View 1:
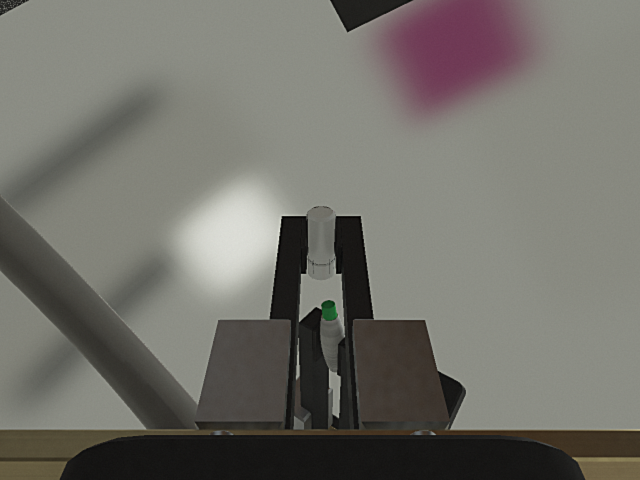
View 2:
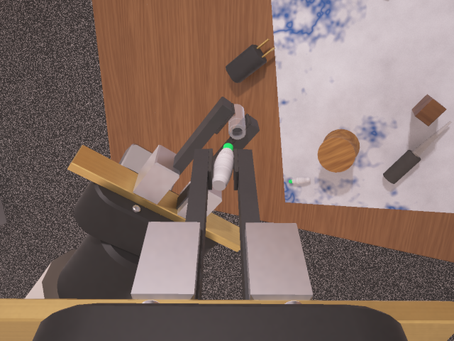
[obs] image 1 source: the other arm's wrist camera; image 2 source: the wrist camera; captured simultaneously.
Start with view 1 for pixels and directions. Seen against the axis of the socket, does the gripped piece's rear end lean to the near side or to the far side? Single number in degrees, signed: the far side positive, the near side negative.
-5
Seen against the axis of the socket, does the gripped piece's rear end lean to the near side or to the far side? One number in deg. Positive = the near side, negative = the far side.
5
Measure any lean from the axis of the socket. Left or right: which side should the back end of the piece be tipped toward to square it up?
Left
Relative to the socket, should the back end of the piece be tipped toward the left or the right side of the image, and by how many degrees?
Toward the left side, 7 degrees
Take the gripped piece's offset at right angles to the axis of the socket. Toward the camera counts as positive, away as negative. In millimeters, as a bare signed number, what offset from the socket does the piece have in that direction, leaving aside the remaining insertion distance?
4.5
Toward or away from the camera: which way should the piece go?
Away from the camera
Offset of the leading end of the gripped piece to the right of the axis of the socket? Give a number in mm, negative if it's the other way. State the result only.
2.5
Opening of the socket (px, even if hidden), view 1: [321, 272]
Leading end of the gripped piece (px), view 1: [328, 304]
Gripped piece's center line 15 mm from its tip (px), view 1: [332, 337]
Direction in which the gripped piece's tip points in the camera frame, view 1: [-0.12, -0.87, -0.48]
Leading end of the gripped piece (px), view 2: [228, 147]
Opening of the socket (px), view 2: [237, 132]
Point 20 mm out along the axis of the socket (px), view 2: [238, 154]
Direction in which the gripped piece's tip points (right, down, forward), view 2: [0.14, -0.61, 0.78]
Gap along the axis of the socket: 10.3 mm
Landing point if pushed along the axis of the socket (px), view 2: [228, 136]
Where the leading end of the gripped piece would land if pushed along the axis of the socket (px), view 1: [328, 281]
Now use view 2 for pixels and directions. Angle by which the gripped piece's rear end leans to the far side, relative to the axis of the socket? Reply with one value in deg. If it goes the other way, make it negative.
-1
